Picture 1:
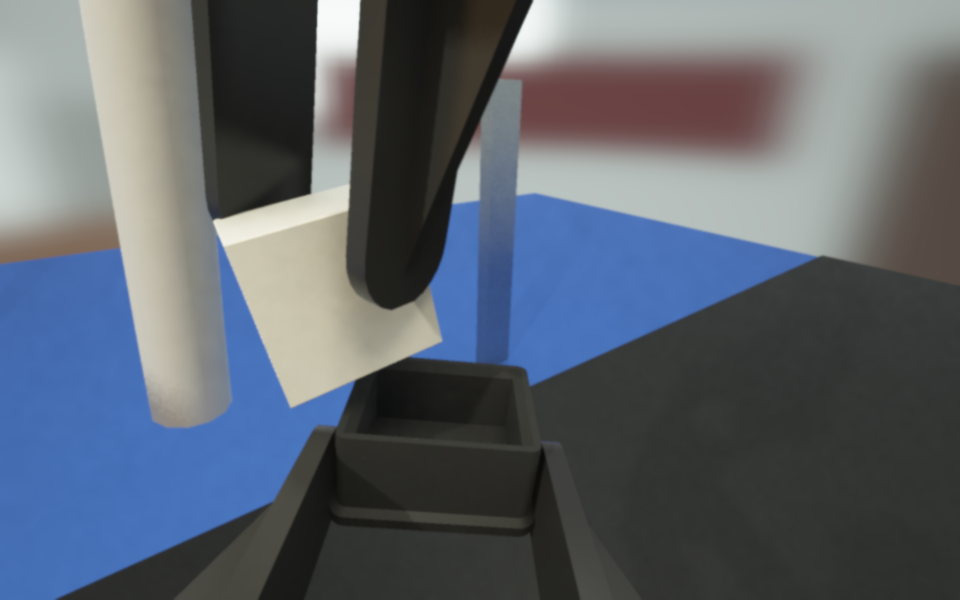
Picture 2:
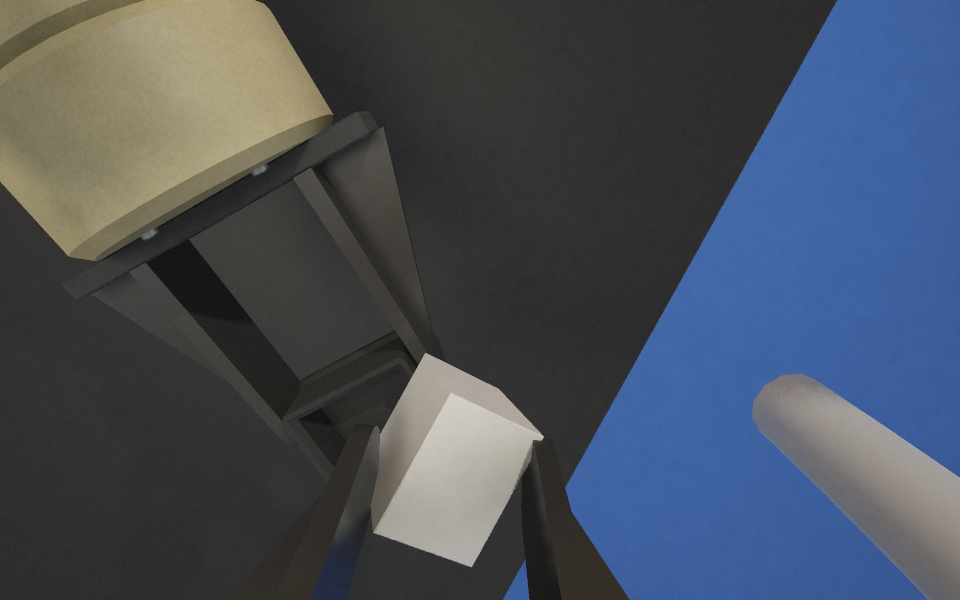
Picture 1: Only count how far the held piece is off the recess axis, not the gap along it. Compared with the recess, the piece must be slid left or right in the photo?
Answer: Right

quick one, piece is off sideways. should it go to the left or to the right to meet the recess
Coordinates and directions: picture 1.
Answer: to the right

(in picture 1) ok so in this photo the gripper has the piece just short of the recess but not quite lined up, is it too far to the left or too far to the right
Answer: too far to the left

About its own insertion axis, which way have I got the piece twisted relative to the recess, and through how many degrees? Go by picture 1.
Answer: Counterclockwise, through 30 degrees.

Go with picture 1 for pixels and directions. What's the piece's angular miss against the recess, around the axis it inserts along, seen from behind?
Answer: 30 degrees counterclockwise

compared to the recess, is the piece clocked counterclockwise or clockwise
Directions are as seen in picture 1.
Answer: counterclockwise

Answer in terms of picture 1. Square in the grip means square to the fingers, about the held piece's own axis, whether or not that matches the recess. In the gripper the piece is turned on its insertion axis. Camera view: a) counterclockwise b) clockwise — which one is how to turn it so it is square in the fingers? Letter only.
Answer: a

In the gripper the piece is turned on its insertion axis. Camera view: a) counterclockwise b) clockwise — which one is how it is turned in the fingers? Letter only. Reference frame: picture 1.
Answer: b

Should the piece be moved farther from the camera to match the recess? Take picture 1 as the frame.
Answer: No

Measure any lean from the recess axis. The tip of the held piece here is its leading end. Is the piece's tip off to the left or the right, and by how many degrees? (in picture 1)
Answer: The right, 15°
